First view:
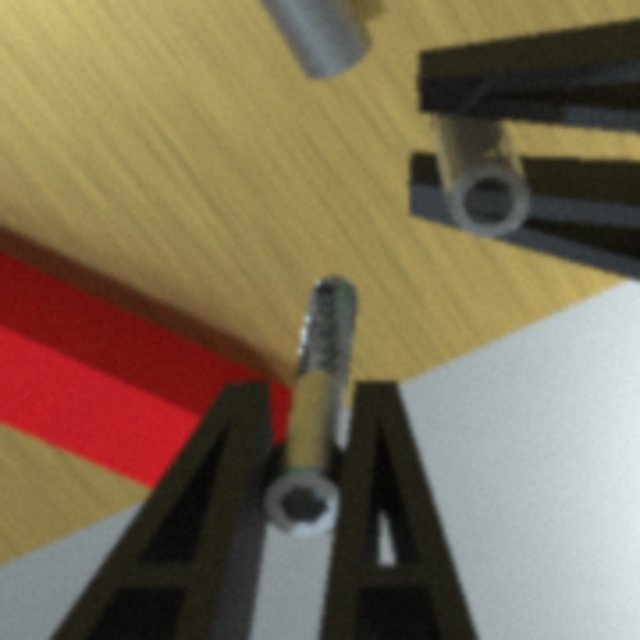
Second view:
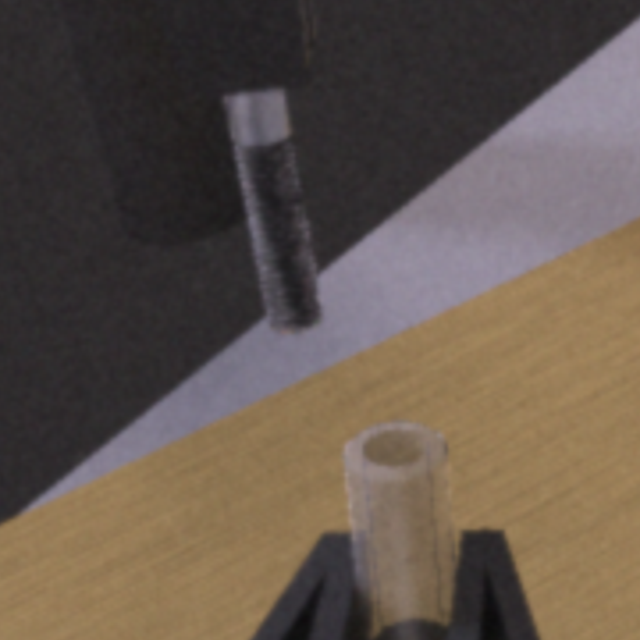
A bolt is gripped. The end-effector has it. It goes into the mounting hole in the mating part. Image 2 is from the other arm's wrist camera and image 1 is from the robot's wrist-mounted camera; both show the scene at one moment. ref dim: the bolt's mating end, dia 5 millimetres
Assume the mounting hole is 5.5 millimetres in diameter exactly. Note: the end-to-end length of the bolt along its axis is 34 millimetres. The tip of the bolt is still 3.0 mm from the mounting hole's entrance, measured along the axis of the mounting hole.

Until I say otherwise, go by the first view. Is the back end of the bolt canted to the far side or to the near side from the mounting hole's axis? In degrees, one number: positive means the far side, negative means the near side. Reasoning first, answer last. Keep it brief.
Leading end at (334, 295)
30 mm back along its center line: (308, 474)
If it were straight, that would be at (345, 452)
The difference has a component of 17.1 px to the far side
At about 9.74 px/mm, that's 17.1 / 9.74 = 1.8 mm
Its back end leans asin(1.8 / 30) = 3° that way, so its leading end points to the near side
Final answer: 3

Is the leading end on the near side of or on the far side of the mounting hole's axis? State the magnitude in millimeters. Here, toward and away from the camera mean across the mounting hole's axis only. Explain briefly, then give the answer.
The first view: leading end at (334, 295), mounting hole at (489, 202)
The second view: leading end at (297, 322), mounting hole at (395, 447)
Let g be the gap along the axis, d the offset away from the first view's camera, and s the offset to the right in the first view
s ≈ -17.2 mm
In the first view it looks 5.0 mm out along the axis: 0.42 g + 0.9 d + 0.1 s = 5.0
In the second view it looks 11.8 mm out along the axis: 0.83 g - 0.05 d - 0.56 s = 11.8
Solving: g = 3.0 mm, d = 6.1 mm
Final answer: Far side, 6.1 mm
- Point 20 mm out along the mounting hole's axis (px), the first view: (513, 290)
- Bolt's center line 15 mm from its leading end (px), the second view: (266, 163)
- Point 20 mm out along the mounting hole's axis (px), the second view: (375, 231)
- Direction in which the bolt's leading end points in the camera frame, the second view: [0.10, 0.90, 0.43]
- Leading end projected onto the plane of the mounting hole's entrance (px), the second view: (300, 351)
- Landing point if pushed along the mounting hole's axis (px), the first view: (333, 282)
